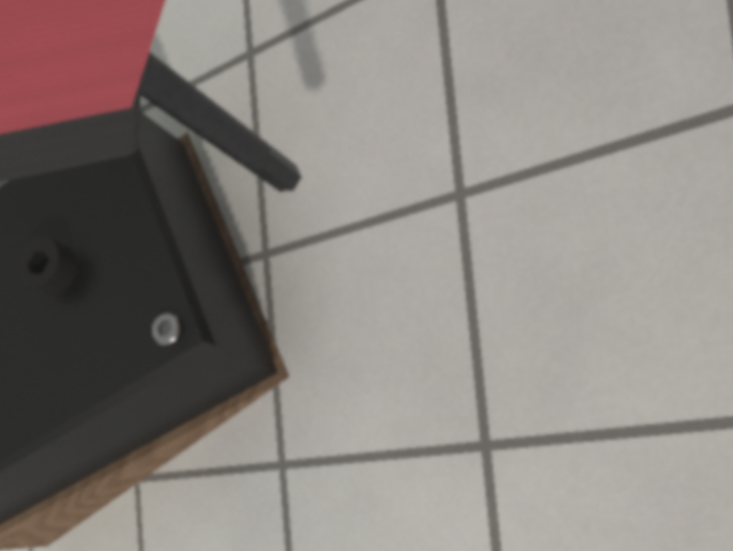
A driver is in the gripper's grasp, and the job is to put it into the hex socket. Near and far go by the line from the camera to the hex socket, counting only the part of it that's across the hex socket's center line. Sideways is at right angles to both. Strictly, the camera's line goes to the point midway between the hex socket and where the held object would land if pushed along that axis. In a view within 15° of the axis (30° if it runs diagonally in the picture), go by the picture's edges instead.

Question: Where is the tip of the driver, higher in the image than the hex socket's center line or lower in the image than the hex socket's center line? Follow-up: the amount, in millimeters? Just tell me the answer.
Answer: higher, 27.9 mm

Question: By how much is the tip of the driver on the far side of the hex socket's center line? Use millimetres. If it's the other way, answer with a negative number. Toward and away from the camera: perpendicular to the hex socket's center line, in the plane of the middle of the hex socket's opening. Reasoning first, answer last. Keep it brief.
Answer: Tip at (288, 178), hex socket at (37, 261)
Gap along the axis ≈ 3.3 mm
Pushed straight in, it lands at (299, 187)
Its miss has a component of 189.5 px nearer to the camera
Scale that way ≈ 5.43 px/mm
Offset = 189.5 / 5.43 = 34.9 mm
Answer: -34.9

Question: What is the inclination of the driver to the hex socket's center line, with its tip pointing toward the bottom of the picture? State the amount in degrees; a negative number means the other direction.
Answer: -2

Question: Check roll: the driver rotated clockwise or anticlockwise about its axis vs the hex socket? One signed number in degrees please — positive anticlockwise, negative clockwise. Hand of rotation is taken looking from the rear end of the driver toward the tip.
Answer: 0

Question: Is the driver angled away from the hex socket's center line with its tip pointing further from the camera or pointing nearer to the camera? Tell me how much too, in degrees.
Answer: further, 3°

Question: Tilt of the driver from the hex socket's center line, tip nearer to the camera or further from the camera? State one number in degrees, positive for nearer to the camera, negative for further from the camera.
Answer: -3
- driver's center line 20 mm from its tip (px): (217, 126)
